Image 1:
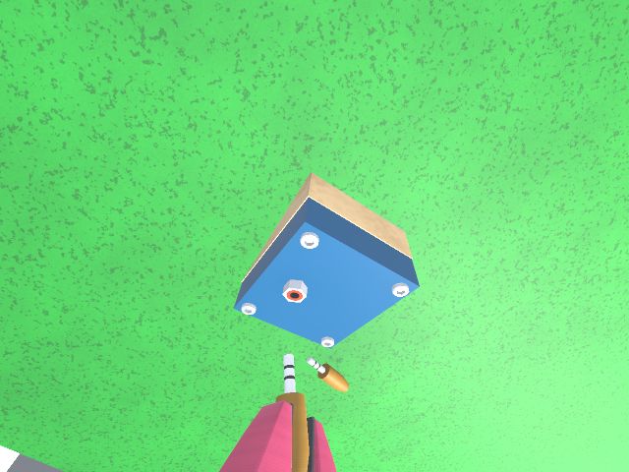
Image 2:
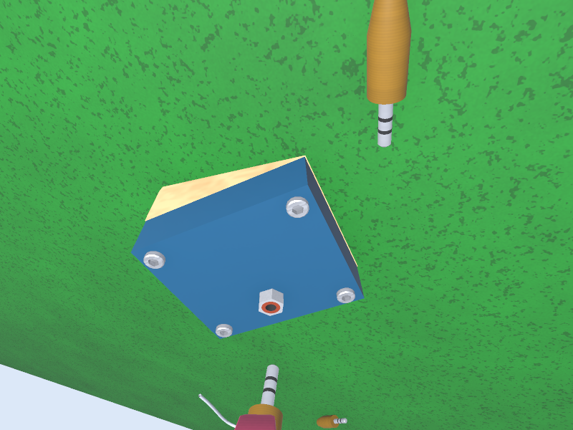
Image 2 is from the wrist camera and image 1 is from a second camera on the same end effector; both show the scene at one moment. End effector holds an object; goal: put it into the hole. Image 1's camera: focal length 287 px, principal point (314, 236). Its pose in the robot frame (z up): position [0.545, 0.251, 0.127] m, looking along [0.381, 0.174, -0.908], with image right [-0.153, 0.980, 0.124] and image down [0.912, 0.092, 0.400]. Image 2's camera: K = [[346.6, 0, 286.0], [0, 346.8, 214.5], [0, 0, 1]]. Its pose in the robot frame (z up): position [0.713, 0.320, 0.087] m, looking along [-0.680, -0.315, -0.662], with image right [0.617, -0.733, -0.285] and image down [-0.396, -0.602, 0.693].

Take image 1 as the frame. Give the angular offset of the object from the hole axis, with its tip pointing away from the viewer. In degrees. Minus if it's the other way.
-1
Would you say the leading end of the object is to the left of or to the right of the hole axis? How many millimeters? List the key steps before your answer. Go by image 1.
Tip at (288, 355), hole at (294, 295)
Gap along the axis ≈ 23.6 mm
Pushed straight in, it lands at (295, 300)
Its miss has a component of 2.0 px to the right
Scale that way ≈ 2.43 px/mm
Offset = 2.0 / 2.43 = 0.8 mm
So: Right, 0.8 mm
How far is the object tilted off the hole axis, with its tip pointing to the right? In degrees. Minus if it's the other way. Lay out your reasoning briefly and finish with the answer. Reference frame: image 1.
Tip at (288, 355)
30 mm back along its center line: (293, 461)
If it were straight, that would be at (274, 460)
The difference has a component of 19.0 px to the right
At about 3.66 px/mm, that's 19.0 / 3.66 = 5.2 mm
Its back end leans asin(5.2 / 30) = 10° that way, so its tip points to the left
So: -10
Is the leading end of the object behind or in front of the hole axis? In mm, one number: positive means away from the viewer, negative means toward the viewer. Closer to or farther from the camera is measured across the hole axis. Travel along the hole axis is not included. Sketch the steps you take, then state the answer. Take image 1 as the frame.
Image 1: tip at (288, 355), hole at (294, 295)
Image 2: tip at (273, 367), hole at (270, 307)
Let g be the gap along the axis, d the offset away from image 1's camera, and s the offset to the right in image 1
s ≈ 0.8 mm
In image 1 it looks 20.5 mm out along the axis: 0.79 g + 0.62 d = 20.5
In image 2 it looks 17.1 mm out along the axis: 0.8 g - 0.48 d - 0.36 s = 17.1
Solving: g = 23.6 mm, d = 3.0 mm
So: 3.0
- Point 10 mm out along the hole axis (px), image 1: (291, 316)
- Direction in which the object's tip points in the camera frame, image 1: [-0.11, -0.66, 0.74]
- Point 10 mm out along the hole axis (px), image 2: (270, 332)
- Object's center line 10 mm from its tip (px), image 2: (268, 399)
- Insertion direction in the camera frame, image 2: [-0.01, -0.62, 0.79]
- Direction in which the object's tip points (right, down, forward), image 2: [0.11, -0.51, 0.85]
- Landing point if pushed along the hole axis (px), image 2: (274, 302)
